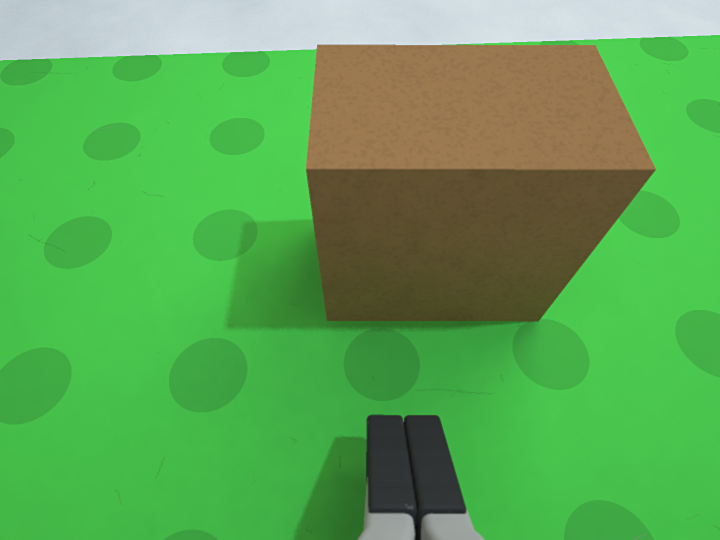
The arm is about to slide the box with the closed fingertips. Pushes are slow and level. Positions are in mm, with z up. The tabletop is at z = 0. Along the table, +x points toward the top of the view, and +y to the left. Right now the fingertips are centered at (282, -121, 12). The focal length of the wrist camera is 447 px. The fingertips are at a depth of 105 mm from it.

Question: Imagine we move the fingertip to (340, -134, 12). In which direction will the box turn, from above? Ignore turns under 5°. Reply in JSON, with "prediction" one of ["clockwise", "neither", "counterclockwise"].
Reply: {"prediction": "neither"}

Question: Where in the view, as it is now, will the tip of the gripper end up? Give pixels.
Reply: (436, 243)

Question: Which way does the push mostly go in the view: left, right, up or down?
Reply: up

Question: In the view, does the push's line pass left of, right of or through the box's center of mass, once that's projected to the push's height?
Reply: Through it

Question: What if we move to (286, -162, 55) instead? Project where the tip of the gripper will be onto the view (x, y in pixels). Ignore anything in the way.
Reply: (684, 356)
